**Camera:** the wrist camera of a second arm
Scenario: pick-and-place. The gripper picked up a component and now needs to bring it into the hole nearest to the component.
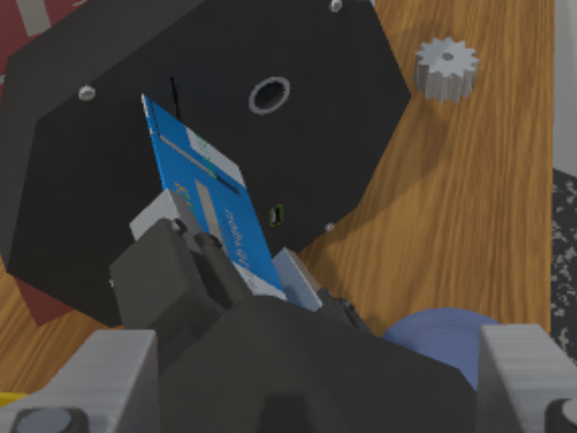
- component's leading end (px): [192, 132]
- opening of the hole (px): [181, 130]
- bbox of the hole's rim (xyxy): [170, 78, 190, 176]
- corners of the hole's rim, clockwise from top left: [170, 80], [174, 78], [190, 174], [187, 176]
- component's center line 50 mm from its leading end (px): [221, 226]
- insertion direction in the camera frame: [-0.53, -0.58, 0.62]
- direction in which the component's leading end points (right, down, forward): [-0.34, -0.55, 0.76]
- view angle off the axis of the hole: 48°
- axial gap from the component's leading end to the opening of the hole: 0.57 cm
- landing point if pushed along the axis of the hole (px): [186, 123]
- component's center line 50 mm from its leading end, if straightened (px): [253, 225]
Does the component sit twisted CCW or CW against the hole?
It sits twisted 33° CCW.
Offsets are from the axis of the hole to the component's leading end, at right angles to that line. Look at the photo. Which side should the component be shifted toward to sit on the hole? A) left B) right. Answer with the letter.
A
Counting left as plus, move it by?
3.0 mm
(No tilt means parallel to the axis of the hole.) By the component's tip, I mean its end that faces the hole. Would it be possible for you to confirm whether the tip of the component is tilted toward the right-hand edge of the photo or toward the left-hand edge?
It is tilted toward the right-hand edge.
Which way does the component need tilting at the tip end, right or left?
Left
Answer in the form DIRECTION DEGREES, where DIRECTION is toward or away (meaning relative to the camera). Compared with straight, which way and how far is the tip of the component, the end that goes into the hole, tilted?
away 9
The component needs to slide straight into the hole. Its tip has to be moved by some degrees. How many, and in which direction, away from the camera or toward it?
9 degrees, toward the camera.
